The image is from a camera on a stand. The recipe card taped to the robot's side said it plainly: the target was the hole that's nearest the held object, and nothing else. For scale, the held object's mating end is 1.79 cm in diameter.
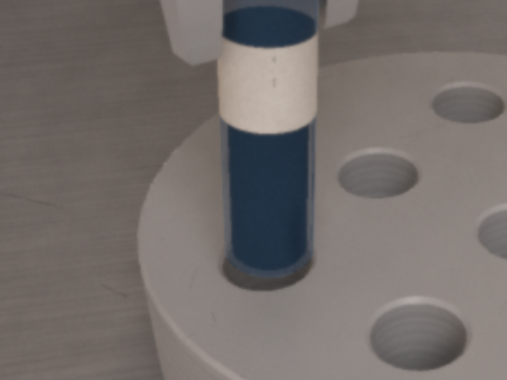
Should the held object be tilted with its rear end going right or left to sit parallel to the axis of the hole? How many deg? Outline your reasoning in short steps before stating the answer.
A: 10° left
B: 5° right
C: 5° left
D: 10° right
Tip at (269, 253)
50 mm back along its center line: (267, 27)
If it were straight, that would be at (245, 33)
The difference has a component of 22.6 px right
At about 5.71 px/mm, that's 22.6 / 5.71 = 4.0 mm
Its rear end leans asin(4.0 / 50) = 5° that way, so its tip points left
Final answer: C
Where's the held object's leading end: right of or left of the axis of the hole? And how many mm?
0.6 mm right
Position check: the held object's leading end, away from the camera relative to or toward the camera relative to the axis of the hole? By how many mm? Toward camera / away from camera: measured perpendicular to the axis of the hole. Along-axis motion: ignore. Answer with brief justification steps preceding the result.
Tip at (269, 253), hole at (267, 258)
Gap along the axis ≈ 9.3 mm
Pushed straight in, it lands at (273, 287)
Its miss has a component of 29.6 px toward the camera
Scale that way ≈ 3.01 px/mm
Offset = 29.6 / 3.01 = 9.8 mm
Final answer: 9.8 mm toward
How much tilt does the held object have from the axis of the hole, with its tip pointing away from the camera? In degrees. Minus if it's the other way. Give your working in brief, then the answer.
If it were straight, the held object would be seen about 51° from end-on
It's seen about 53° from end-on
Its rear end leans 53 - 51 = 2° away from the camera, so its tip points toward the camera
Final answer: -2
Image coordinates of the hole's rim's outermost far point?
(264, 231)
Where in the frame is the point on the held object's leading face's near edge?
(272, 277)
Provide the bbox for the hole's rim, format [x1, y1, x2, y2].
[222, 231, 312, 288]
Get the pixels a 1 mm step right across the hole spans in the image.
4.7
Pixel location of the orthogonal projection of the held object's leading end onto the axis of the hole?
(263, 224)
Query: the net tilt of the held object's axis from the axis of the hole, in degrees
5
